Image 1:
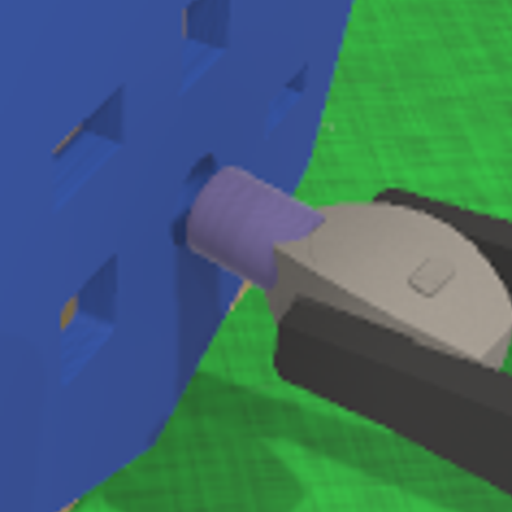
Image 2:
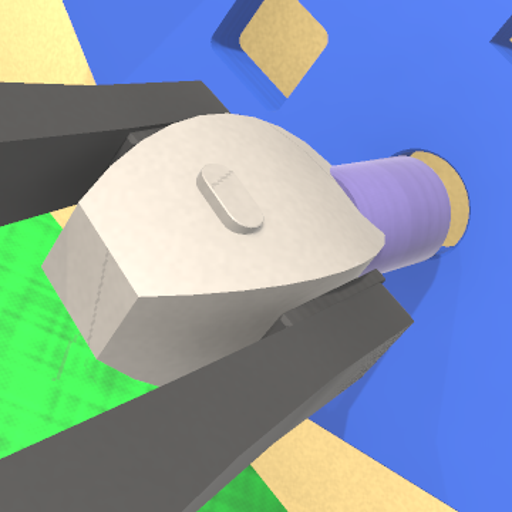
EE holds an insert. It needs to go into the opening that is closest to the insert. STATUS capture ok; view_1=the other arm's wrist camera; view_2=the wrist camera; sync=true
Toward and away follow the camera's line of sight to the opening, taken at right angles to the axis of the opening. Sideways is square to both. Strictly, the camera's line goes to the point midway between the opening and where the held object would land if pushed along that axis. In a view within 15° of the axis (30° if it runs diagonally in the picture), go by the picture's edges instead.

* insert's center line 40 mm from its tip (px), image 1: [478, 355]
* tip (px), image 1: [211, 207]
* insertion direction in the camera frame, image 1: [-0.86, -0.37, 0.36]
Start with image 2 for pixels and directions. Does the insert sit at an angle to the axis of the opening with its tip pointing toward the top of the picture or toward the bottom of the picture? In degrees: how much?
down, 6°
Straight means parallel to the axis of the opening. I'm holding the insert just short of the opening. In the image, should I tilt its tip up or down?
Up
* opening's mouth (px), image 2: [418, 204]
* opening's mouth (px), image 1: [195, 201]
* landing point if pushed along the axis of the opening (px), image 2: [418, 205]
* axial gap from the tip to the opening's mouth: 2.4 mm
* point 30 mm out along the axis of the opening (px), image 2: [259, 269]
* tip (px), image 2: [408, 209]
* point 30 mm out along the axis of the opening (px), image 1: [408, 279]
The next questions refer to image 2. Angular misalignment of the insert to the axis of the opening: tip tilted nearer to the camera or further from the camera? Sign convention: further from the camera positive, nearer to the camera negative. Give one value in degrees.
-7
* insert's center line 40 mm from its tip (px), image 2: [106, 276]
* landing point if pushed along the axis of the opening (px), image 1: [195, 201]
